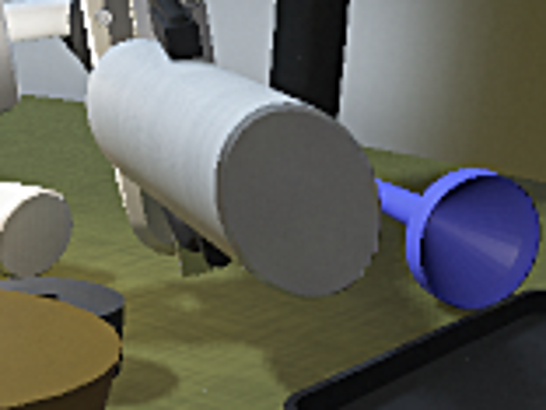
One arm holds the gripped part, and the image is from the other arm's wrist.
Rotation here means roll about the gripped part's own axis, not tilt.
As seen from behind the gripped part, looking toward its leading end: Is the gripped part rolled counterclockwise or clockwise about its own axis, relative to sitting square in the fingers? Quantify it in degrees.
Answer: 21.9° clockwise
